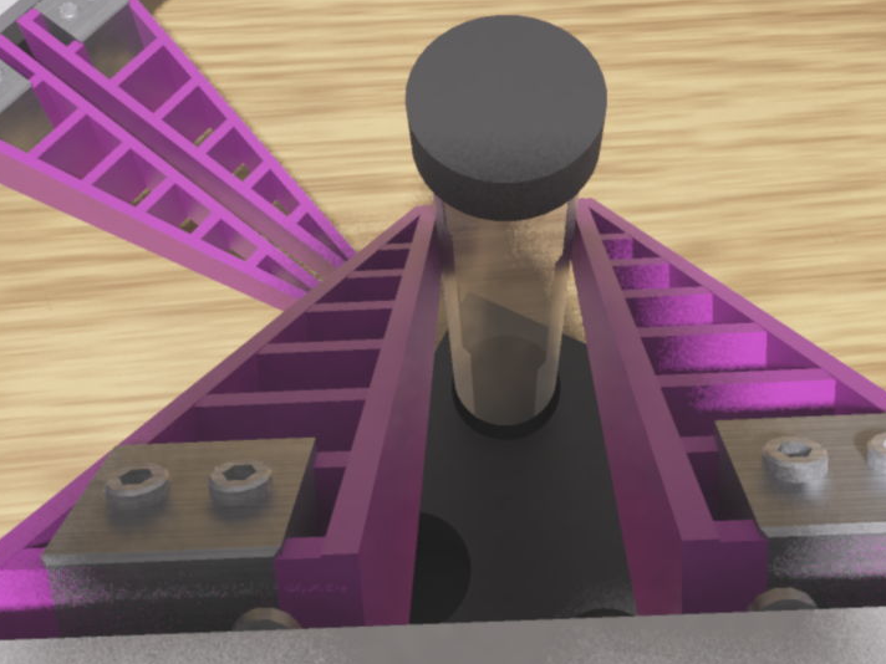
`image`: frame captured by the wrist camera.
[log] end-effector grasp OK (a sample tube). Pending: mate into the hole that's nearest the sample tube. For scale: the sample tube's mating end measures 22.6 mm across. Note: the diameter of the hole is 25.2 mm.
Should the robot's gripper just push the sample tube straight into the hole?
Yes. It's lined up and straight, so push it straight in.
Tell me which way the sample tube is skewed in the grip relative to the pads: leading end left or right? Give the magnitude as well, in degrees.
left, 1°
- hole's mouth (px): (505, 386)
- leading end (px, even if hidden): (505, 377)
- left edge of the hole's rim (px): (451, 390)
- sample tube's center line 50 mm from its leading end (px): (505, 284)
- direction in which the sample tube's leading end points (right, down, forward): [0.02, 0.46, 0.89]
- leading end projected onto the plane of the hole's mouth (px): (505, 389)
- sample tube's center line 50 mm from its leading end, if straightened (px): (499, 289)
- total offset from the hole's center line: 1 mm
